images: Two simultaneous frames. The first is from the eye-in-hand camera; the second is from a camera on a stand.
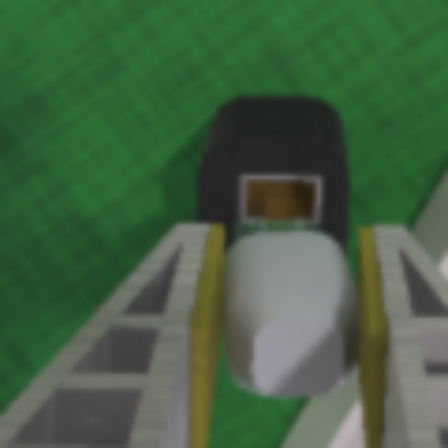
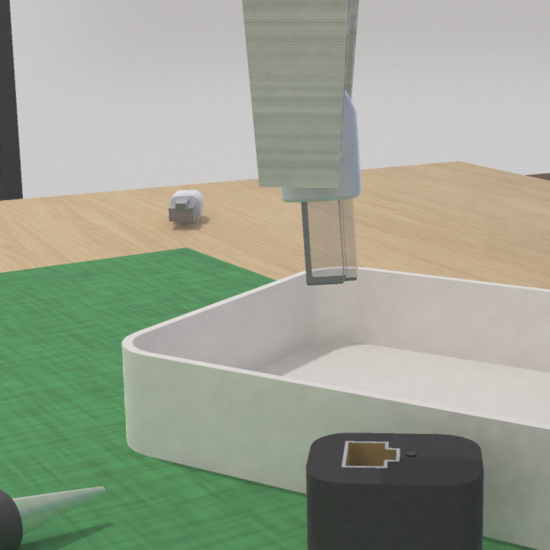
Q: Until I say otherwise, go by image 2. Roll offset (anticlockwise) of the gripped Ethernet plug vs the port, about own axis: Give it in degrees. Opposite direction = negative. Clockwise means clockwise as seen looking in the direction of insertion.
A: 0

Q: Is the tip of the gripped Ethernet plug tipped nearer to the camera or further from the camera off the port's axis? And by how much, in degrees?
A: nearer, 6°
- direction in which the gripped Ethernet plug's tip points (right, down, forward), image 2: [0.07, 0.99, 0.12]
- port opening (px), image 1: (280, 199)
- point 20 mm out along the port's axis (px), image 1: (278, 248)
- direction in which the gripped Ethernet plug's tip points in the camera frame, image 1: [-0.15, -0.15, 0.98]
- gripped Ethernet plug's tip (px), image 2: (327, 280)

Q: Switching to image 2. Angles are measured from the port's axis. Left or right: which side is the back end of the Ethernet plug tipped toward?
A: Left

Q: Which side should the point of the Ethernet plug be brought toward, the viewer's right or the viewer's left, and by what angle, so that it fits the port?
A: The viewer's left, 3°
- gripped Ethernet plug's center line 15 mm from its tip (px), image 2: (322, 198)
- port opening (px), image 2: (365, 454)
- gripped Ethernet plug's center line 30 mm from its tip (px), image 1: (293, 334)
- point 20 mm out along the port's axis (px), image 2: (365, 351)
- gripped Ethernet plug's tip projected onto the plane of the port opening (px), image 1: (280, 161)
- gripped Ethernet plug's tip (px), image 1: (275, 242)
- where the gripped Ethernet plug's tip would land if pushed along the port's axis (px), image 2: (329, 454)

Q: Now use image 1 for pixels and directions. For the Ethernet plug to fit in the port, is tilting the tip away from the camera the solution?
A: No

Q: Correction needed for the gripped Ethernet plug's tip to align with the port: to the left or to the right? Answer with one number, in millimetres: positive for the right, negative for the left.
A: 0.4
